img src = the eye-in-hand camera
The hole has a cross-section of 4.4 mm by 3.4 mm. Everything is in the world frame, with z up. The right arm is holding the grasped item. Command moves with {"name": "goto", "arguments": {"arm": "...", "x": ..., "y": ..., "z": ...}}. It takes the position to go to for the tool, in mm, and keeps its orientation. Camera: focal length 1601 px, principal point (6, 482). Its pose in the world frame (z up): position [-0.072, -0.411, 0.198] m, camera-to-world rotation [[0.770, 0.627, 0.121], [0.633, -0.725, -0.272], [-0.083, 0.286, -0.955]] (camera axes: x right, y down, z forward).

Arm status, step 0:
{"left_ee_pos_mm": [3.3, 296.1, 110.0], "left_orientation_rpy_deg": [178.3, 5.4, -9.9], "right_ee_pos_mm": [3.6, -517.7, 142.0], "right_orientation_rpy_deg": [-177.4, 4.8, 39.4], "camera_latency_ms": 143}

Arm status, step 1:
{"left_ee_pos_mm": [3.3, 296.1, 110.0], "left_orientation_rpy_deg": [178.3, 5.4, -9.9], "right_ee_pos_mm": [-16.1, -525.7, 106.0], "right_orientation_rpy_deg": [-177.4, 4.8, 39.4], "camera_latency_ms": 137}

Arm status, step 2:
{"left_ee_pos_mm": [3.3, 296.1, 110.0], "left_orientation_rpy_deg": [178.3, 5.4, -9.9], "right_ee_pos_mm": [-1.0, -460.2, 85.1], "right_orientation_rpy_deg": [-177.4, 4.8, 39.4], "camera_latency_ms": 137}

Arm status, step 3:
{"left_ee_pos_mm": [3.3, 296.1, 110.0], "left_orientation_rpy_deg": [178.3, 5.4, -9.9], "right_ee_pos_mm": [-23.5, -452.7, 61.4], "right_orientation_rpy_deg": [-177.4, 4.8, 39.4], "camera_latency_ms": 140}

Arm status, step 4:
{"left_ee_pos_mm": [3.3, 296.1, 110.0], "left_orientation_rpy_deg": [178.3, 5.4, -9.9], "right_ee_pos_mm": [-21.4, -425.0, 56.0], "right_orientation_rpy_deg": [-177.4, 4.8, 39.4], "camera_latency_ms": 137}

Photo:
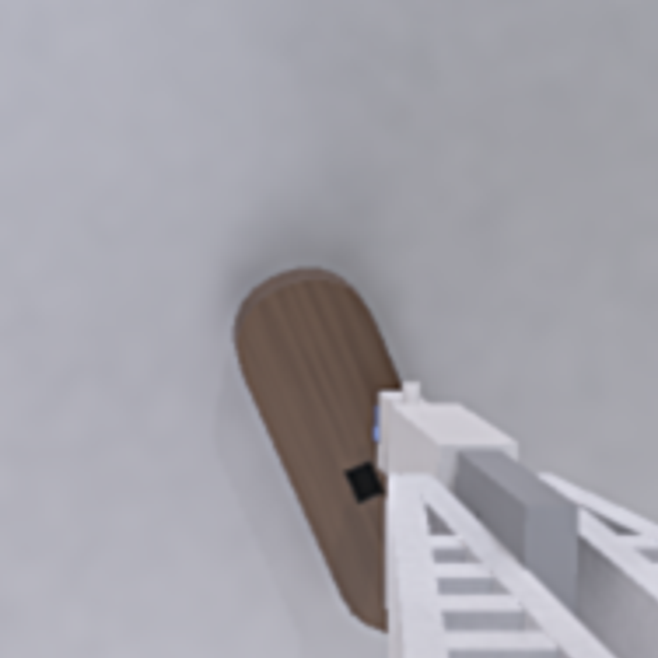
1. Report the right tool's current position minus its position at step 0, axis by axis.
[-25.0, 92.7, -86.0]
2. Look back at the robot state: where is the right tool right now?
[-21.4, -425.0, 56.0]
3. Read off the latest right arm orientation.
[-177.4, 4.8, 39.4]
